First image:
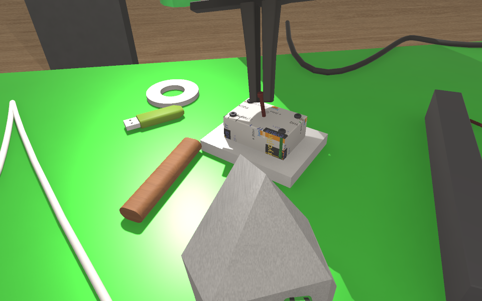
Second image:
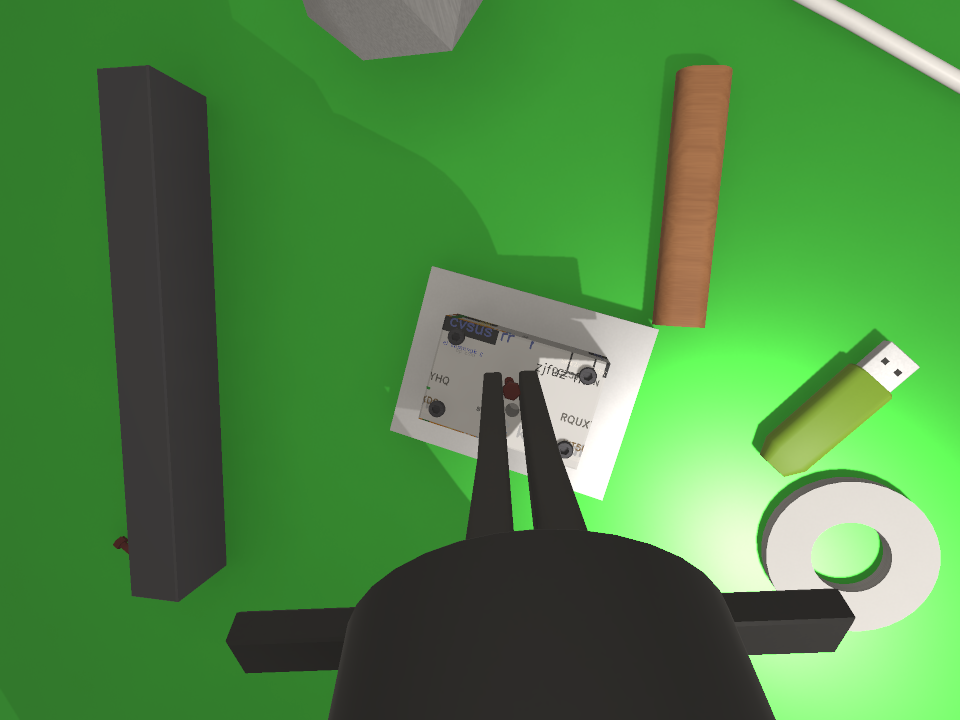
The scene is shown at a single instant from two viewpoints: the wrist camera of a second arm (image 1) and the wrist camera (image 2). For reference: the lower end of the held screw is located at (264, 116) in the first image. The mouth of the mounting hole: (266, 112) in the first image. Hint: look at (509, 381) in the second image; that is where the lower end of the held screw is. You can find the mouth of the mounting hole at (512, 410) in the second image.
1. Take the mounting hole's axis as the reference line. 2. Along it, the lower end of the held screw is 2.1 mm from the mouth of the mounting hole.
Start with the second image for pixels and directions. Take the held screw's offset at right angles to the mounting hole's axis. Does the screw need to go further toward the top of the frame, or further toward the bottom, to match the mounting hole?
Further toward the bottom

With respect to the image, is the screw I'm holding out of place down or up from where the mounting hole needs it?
up

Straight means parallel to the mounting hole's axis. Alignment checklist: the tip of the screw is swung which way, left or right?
left

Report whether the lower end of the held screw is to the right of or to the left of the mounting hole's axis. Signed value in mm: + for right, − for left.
-1
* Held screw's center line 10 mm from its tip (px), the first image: (262, 104)
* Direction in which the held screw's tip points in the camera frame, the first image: [0.17, 0.81, 0.57]
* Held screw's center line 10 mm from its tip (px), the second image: (510, 386)
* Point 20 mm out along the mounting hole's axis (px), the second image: (504, 424)
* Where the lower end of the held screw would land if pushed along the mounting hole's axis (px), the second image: (509, 380)
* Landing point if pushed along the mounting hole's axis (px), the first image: (264, 118)

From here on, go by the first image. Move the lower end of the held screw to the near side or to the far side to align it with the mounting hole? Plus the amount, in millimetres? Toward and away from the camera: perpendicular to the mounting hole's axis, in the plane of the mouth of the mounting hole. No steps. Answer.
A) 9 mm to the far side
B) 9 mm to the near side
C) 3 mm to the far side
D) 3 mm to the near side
A

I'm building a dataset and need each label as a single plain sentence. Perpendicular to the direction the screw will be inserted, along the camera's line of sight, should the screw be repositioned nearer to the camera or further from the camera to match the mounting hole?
It should be repositioned further from the camera.
